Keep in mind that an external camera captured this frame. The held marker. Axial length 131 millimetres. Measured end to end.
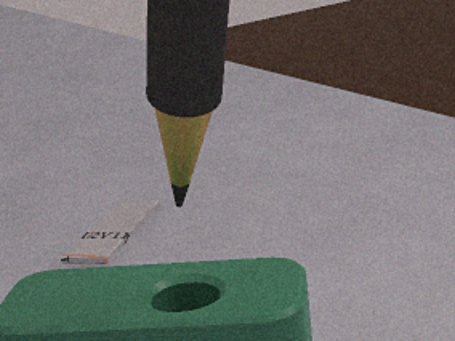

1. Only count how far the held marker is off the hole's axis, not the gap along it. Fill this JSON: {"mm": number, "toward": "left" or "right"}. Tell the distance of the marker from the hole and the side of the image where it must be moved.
{"mm": 2, "toward": "left"}
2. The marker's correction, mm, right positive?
-2 mm
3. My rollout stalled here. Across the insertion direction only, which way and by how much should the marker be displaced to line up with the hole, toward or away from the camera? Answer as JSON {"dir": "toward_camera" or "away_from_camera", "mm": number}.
{"dir": "away_from_camera", "mm": 3}
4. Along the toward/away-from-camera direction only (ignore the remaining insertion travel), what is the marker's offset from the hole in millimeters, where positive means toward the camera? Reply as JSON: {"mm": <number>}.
{"mm": 3}
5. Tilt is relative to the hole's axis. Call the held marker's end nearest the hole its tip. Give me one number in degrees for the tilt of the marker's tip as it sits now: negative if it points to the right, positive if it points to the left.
+8°
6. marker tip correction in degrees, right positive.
8
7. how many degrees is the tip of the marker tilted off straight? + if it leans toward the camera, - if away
-23°
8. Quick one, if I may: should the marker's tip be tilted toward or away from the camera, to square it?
Toward
